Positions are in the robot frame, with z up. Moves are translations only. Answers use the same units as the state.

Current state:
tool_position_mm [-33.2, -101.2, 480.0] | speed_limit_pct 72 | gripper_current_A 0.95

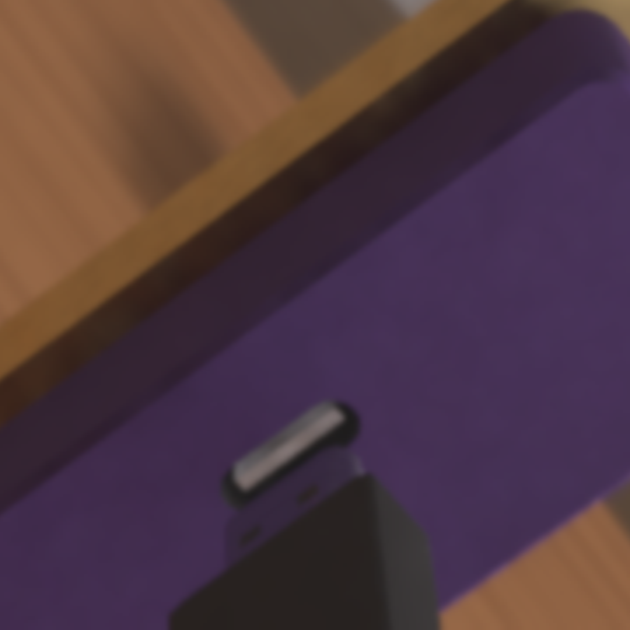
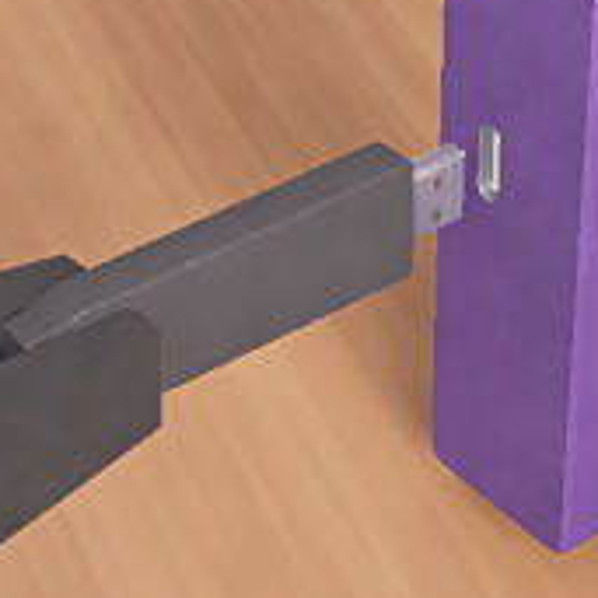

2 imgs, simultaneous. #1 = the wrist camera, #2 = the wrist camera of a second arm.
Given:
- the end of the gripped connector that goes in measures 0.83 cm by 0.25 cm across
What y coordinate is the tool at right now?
-101.2
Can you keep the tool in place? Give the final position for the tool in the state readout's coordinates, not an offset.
[-33.2, -101.2, 480.0]
